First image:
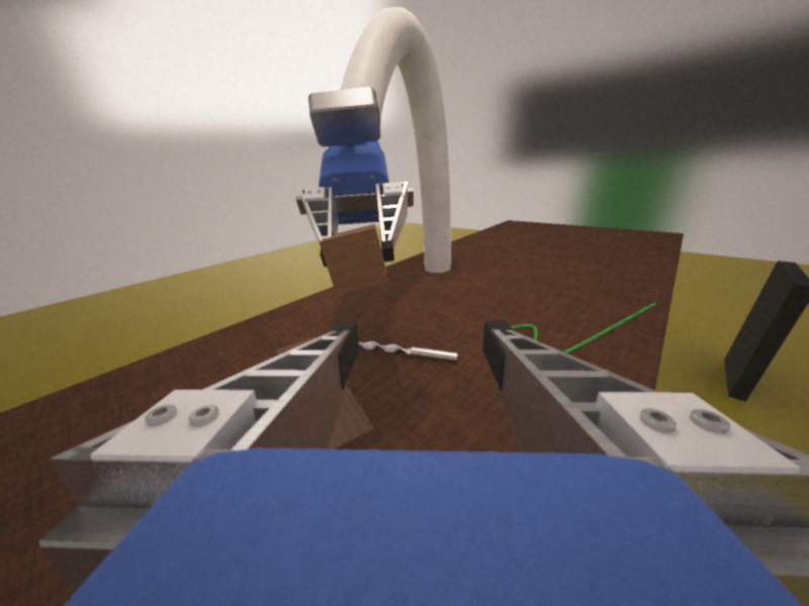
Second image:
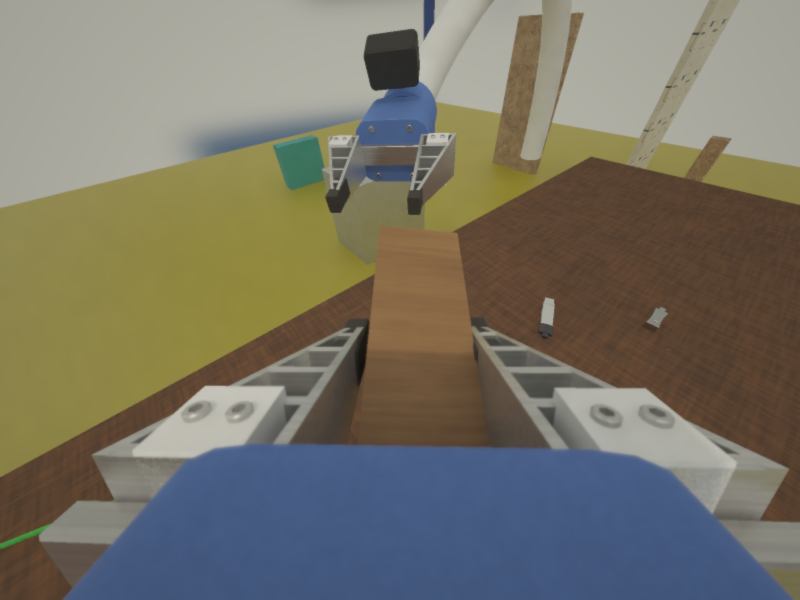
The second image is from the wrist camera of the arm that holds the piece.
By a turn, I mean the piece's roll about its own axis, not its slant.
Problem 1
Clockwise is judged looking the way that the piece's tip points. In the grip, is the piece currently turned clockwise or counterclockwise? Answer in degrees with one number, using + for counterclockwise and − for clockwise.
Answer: -9
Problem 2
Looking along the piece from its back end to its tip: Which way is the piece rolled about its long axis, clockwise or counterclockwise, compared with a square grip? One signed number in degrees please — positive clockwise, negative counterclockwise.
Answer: 9
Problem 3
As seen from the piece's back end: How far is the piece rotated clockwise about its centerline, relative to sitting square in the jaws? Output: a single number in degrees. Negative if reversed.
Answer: 9
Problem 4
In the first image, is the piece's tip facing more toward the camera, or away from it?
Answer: Toward
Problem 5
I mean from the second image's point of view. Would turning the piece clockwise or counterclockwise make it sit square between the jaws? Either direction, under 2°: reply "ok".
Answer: Counterclockwise
